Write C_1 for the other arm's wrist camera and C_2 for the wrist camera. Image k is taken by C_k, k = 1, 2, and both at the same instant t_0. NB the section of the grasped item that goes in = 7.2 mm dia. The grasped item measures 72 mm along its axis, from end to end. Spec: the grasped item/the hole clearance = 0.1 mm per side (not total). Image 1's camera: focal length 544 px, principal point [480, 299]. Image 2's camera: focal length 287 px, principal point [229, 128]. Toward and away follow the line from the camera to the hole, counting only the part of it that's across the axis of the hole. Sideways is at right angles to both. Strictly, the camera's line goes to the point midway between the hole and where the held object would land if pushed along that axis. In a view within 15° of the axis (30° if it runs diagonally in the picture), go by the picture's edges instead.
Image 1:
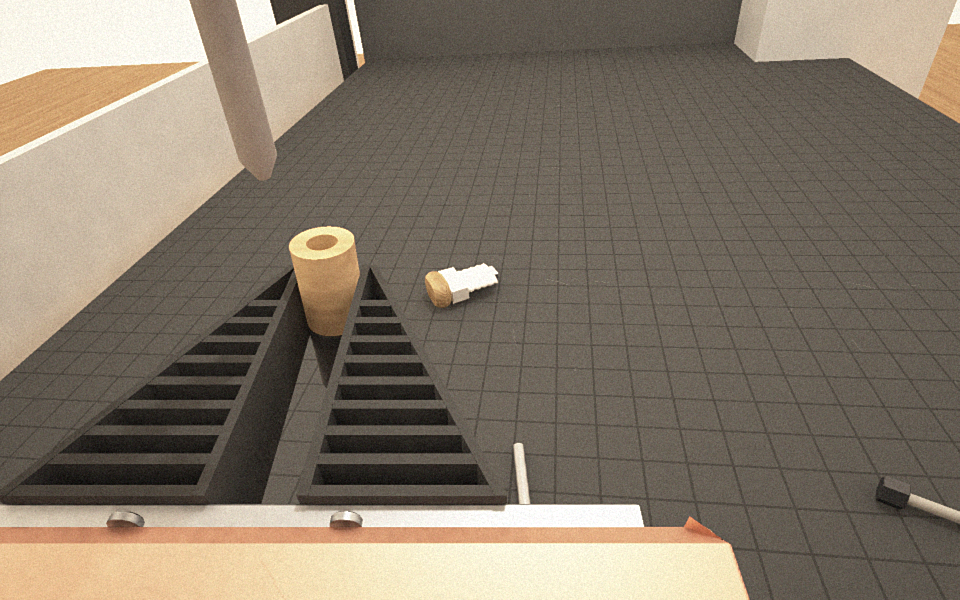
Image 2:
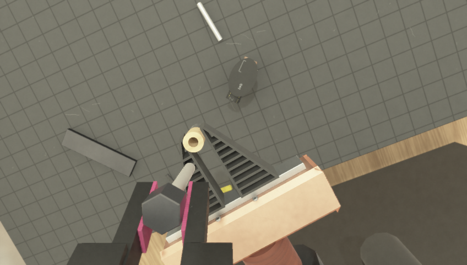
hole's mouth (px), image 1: [321, 242]
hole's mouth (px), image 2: [193, 142]
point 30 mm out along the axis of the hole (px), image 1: [296, 115]
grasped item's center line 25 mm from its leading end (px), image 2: [183, 178]
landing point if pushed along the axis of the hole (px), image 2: [194, 158]
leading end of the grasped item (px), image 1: [264, 178]
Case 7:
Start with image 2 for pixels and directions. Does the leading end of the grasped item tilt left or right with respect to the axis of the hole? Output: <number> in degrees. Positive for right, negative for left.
3
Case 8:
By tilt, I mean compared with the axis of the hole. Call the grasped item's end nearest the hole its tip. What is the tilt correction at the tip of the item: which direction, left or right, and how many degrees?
Left, 3°
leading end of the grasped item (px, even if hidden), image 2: [190, 166]
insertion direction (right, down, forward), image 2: [-0.02, -0.16, 0.99]
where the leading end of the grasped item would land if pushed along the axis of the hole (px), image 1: [286, 266]
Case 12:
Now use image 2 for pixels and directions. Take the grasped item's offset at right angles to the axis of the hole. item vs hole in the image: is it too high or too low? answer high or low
low
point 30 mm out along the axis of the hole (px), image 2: [188, 152]
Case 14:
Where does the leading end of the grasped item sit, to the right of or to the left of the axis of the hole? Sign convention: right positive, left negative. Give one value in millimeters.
0.5
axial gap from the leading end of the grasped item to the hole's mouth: 21.1 mm
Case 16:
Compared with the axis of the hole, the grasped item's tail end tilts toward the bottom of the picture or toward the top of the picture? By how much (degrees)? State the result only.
0 degrees
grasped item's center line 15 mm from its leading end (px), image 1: [241, 100]
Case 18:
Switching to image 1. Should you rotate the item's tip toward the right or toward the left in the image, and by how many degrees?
Toward the left, 2°
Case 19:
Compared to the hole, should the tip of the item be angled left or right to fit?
Left.
